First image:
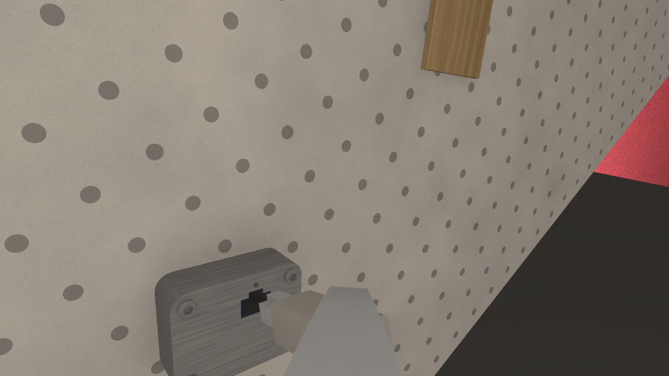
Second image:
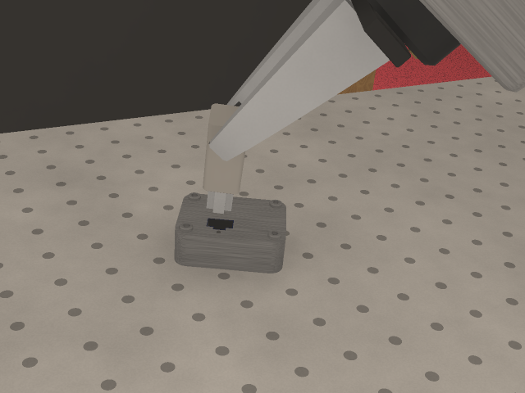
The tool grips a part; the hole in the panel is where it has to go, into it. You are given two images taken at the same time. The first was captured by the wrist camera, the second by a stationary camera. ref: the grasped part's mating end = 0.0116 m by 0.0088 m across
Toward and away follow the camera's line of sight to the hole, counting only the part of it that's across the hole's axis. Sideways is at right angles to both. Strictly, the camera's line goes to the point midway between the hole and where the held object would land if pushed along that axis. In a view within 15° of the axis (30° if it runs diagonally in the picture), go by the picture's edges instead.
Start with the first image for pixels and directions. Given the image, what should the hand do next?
Tilt the part's tail end 8° down in the image and 16° away from the camera, pivoting on its tip. Shift the part 3.8 mm down in the image and 4.0 mm away from the camera. Then slide it straight in.

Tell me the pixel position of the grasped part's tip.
(274, 307)

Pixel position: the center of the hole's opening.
(256, 304)

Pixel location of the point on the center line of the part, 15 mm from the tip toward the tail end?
(294, 316)

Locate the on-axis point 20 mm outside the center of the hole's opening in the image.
(283, 330)

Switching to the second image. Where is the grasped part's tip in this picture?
(219, 205)

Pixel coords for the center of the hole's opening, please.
(220, 223)

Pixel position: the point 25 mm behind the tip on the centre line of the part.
(224, 166)

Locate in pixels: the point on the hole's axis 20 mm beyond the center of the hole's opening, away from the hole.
(222, 186)

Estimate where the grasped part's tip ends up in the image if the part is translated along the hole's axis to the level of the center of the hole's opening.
(218, 229)

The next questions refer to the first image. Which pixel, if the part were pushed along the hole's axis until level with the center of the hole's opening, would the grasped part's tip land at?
(257, 291)

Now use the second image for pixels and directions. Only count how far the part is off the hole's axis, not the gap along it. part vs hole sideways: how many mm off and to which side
0.9 mm, left
